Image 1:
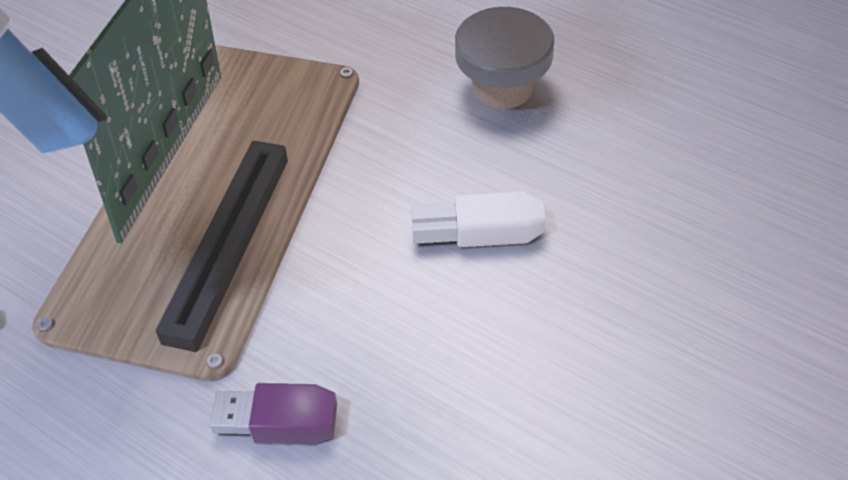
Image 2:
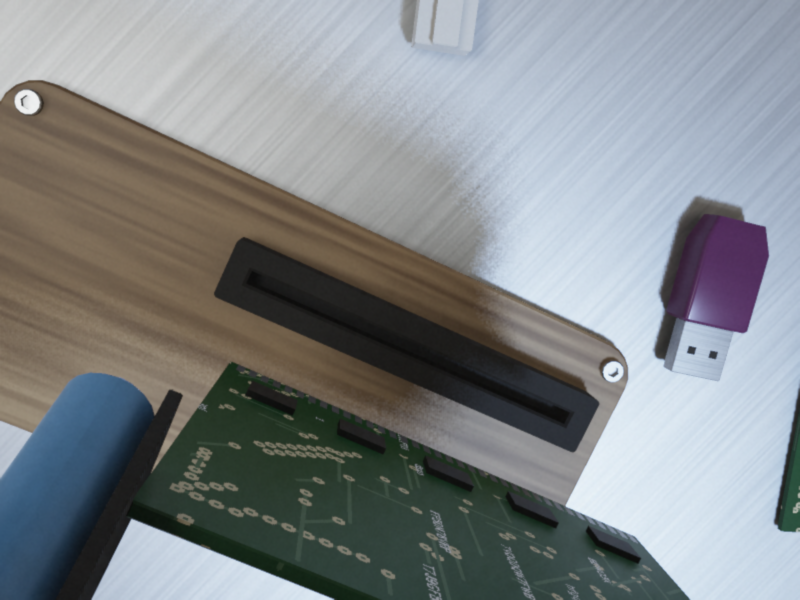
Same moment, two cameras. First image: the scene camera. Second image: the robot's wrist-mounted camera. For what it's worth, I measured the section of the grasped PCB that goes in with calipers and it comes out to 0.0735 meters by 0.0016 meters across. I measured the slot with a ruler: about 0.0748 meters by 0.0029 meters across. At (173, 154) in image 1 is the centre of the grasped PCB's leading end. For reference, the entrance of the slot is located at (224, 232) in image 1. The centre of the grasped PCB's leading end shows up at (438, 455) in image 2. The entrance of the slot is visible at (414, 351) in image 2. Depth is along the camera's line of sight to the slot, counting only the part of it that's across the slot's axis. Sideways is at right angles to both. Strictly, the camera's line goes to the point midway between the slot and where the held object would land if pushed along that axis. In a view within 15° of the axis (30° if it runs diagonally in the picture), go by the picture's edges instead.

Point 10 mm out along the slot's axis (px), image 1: (219, 212)
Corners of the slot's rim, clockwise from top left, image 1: (260, 152), (267, 154), (184, 323), (176, 321)
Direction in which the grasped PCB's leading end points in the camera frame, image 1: [0.00, 0.66, 0.75]
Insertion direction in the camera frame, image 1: [0.03, 0.63, 0.78]
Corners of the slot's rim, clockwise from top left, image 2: (253, 271), (569, 412), (563, 424), (247, 284)
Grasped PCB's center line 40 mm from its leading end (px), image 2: (481, 568)
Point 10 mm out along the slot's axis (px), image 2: (420, 362)
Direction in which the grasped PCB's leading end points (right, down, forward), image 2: [-0.09, -0.12, 0.99]
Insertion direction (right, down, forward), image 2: [-0.11, -0.16, 0.98]
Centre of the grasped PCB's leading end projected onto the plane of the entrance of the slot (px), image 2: (411, 391)
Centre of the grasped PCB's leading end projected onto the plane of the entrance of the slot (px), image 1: (198, 235)

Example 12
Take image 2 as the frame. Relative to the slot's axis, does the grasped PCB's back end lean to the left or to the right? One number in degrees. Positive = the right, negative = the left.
-1

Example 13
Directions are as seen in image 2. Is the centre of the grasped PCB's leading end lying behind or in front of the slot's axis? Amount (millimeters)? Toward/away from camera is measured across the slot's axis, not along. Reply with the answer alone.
Behind, 8 mm

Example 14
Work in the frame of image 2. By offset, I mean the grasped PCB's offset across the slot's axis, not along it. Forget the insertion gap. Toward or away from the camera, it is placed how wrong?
Too far away from the camera

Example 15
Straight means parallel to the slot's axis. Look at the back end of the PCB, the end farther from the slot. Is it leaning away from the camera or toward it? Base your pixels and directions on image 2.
Toward it

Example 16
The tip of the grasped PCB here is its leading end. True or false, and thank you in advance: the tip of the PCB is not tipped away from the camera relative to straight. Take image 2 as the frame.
False

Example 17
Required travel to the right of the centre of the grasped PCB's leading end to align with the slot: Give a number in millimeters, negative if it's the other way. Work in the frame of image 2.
+4

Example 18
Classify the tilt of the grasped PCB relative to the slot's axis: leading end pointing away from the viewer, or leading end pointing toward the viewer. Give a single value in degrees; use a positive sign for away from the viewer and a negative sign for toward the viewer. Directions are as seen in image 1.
-1
